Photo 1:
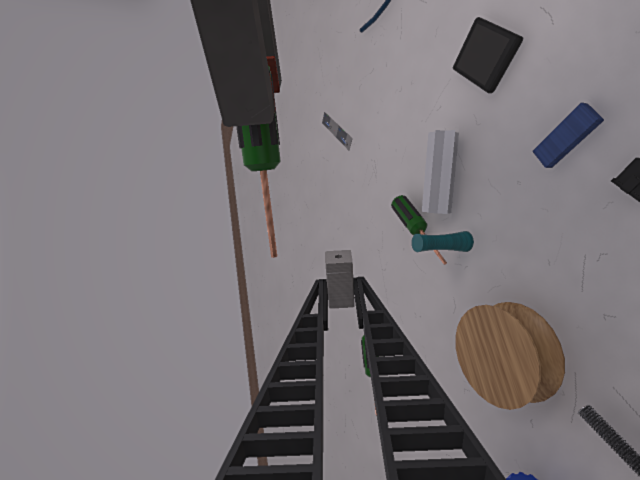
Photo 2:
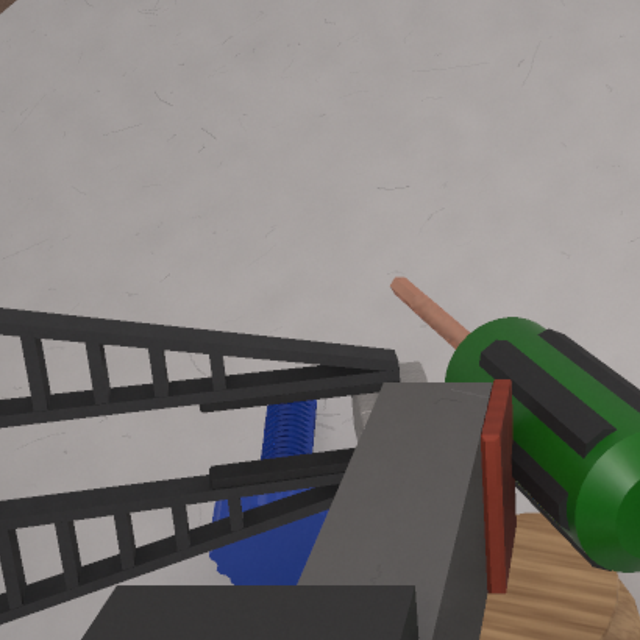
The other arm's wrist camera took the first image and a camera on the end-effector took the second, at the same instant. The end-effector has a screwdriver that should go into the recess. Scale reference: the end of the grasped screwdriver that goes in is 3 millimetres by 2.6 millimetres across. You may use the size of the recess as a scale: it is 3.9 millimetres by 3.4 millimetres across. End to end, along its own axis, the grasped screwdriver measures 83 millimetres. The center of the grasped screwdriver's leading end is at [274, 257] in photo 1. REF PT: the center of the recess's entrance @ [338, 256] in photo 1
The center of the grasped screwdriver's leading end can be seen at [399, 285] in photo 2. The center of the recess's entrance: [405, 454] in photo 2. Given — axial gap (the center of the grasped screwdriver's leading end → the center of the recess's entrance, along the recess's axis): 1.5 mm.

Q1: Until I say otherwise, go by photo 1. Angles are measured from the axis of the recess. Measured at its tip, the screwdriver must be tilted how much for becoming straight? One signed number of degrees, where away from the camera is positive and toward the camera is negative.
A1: +11°
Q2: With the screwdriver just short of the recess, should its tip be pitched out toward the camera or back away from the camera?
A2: Back away from the camera
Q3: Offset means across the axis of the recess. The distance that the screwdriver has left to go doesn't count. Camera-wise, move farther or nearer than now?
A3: Nearer
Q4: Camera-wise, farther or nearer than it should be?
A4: Farther
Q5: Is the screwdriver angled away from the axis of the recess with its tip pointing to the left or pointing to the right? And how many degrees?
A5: 0°
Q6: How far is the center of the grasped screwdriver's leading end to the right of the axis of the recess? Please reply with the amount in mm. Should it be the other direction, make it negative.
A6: -29.0
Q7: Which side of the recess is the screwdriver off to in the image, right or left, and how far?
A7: Left, 29.0 mm
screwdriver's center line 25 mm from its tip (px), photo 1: [267, 202]
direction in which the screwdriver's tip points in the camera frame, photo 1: [0.09, 0.97, 0.23]
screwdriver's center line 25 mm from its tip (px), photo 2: [457, 335]
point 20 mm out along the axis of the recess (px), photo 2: [423, 513]
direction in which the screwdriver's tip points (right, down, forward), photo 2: [-0.46, -0.32, 0.83]
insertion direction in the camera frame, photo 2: [-0.28, -0.36, 0.89]
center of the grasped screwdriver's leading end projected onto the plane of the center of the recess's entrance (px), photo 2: [397, 281]
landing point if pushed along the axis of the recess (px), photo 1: [274, 259]
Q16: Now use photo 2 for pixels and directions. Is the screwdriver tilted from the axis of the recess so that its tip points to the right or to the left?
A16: left
